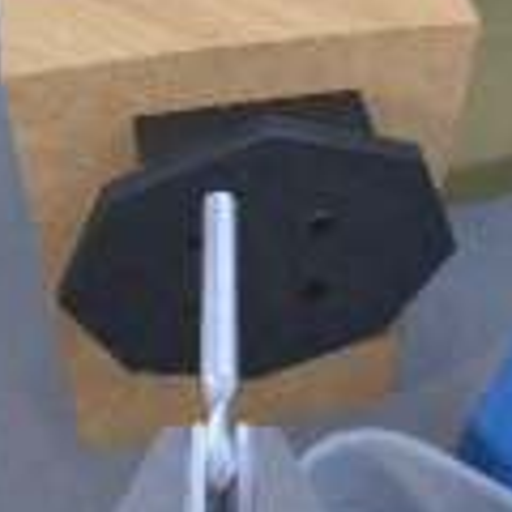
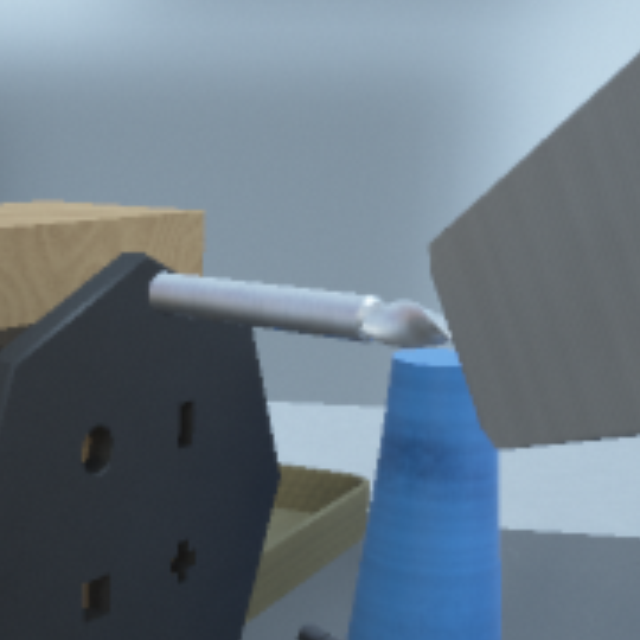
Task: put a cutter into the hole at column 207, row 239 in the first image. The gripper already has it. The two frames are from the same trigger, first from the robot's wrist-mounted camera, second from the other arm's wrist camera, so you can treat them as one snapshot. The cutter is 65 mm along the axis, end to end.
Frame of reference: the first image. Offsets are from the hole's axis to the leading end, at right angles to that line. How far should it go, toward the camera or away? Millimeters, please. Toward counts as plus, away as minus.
-18.6 mm
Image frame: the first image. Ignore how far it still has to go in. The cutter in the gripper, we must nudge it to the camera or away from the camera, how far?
Away from the camera, 18.6 mm.
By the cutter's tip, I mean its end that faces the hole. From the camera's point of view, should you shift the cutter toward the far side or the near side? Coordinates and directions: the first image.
The far side
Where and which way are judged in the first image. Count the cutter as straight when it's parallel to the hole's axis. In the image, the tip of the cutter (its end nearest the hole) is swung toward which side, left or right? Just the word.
right
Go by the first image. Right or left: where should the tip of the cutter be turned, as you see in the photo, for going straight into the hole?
left
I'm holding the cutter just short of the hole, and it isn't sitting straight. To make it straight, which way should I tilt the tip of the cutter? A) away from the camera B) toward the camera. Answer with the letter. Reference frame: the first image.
B
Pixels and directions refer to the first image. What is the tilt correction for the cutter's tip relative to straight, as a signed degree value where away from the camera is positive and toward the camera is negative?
-2°
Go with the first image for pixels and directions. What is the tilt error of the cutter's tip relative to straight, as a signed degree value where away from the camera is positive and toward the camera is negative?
+2°
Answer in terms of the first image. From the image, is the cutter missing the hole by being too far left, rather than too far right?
No
